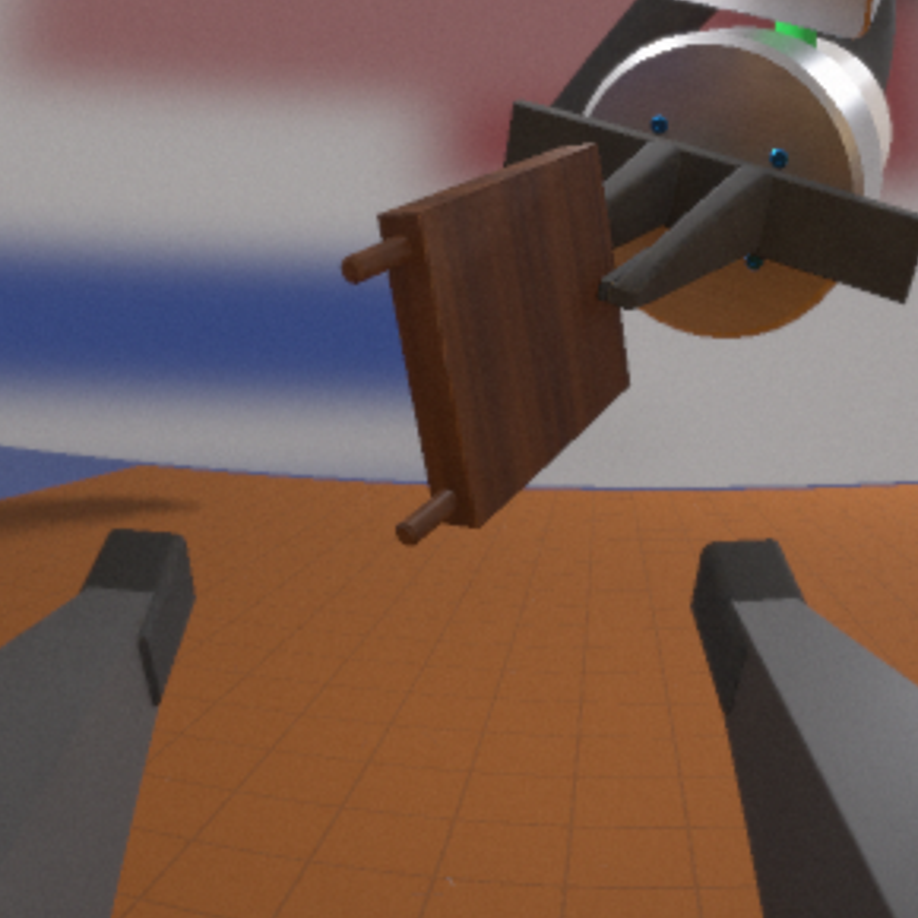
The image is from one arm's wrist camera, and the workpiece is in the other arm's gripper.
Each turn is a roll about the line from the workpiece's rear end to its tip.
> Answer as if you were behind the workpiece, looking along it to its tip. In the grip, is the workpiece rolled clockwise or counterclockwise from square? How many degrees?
20 degrees clockwise
